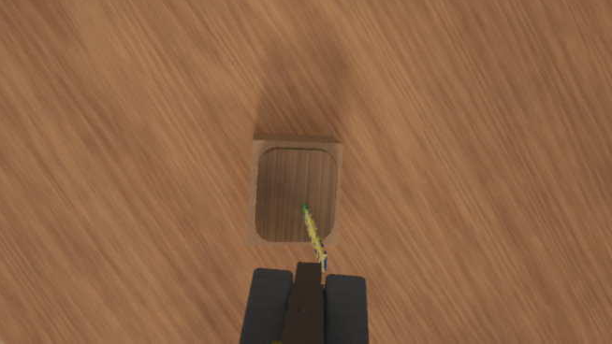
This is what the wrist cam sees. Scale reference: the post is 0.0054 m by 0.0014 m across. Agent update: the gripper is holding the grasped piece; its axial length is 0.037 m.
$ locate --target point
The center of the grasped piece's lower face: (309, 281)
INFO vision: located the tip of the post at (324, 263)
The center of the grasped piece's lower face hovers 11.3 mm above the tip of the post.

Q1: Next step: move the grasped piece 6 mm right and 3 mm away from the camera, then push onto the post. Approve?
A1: Not yet. Tilt the grasped piece's tail end 10 degrees right and 3 degrees away from the camera, pivoting on its leading end. Roll it 2 degrees clockwise, as seen from its tail end. Then make that move, and guide it straight on.

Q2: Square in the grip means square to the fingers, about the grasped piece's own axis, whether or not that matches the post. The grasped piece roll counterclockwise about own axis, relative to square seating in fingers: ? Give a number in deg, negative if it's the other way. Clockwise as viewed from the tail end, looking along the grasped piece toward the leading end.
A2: 2

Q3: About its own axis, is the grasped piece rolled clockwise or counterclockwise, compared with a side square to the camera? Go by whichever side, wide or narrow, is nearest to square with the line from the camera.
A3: counterclockwise

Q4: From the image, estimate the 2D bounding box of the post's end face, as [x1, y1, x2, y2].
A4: [321, 254, 327, 271]

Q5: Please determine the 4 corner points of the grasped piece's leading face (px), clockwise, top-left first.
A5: (297, 261), (322, 262), (321, 301), (296, 300)

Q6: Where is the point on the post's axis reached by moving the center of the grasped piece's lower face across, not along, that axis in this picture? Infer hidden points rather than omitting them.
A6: (331, 283)

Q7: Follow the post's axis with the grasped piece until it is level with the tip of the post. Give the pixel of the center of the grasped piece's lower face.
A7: (304, 260)
